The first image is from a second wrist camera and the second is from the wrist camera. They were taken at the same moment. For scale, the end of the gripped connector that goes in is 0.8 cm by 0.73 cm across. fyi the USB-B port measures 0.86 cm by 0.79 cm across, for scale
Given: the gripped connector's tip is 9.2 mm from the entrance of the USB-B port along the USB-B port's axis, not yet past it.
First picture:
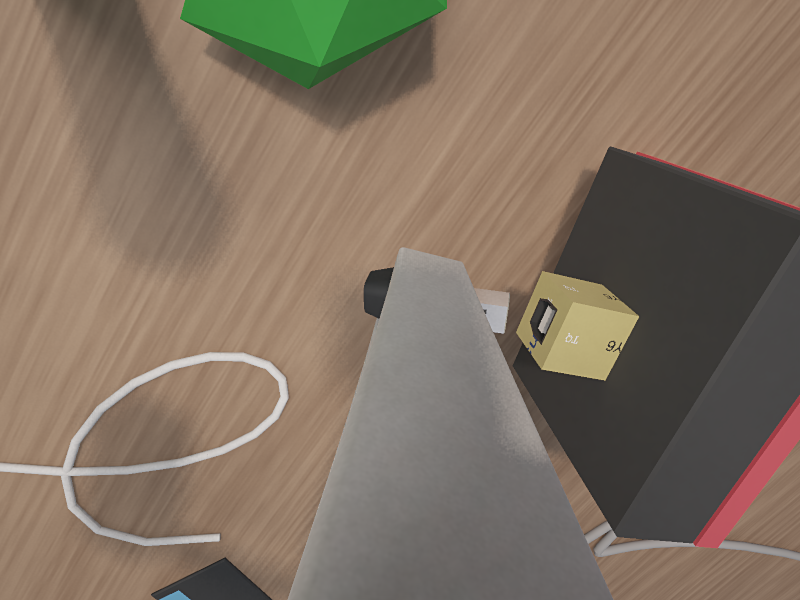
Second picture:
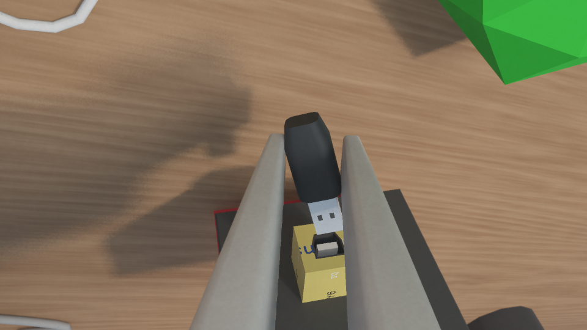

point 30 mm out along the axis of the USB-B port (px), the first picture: [425, 295]
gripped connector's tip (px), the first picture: [507, 311]
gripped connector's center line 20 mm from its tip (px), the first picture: [425, 299]
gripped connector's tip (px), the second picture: [330, 225]
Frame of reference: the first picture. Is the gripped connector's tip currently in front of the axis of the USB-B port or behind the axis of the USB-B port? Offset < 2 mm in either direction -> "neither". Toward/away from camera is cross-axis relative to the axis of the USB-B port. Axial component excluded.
neither
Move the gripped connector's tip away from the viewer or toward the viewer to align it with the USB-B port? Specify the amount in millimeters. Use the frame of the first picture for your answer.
0 mm
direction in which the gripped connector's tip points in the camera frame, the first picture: [0.97, 0.14, -0.19]
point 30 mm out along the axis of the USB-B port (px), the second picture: [338, 178]
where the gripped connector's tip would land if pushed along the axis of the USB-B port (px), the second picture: [327, 244]
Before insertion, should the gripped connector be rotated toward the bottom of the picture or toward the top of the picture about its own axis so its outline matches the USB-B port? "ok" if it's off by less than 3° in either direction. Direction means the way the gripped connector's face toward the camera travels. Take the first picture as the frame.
up
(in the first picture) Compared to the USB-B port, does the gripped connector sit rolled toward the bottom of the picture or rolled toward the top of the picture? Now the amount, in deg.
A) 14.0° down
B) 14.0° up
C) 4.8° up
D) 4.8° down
A
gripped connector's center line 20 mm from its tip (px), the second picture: [314, 167]
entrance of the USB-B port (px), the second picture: [327, 244]
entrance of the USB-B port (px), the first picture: [542, 318]
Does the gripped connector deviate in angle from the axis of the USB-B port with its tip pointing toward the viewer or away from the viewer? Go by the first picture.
toward
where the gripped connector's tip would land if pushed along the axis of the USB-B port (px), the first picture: [541, 318]
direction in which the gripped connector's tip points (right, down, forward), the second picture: [0.25, 0.87, 0.42]
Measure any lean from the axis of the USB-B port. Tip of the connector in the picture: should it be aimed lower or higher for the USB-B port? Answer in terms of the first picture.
lower
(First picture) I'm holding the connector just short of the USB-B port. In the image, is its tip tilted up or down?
Up
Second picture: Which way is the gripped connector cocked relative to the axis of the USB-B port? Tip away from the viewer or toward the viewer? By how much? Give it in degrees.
toward, 16.1°
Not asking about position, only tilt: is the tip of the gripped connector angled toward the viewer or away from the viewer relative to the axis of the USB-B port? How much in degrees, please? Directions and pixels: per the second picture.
toward, 16.1°
